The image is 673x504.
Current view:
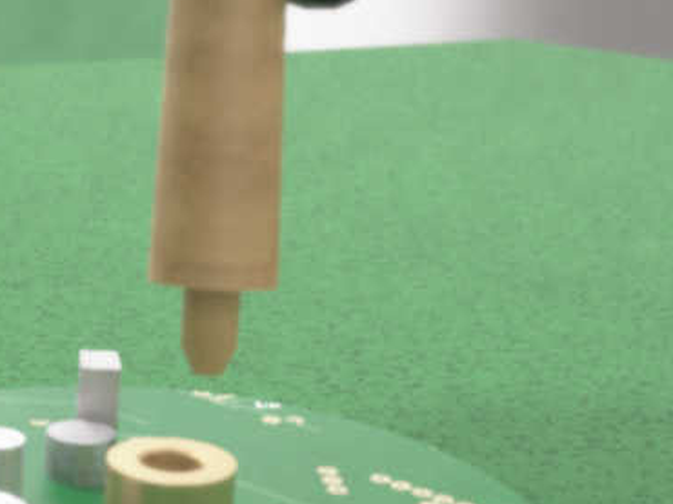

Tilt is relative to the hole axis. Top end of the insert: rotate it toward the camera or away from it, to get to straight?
Toward
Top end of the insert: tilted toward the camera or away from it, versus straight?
Away
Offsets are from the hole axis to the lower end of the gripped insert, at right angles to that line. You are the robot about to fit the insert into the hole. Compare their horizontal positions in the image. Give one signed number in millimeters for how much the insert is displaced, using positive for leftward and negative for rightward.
-2.0 mm
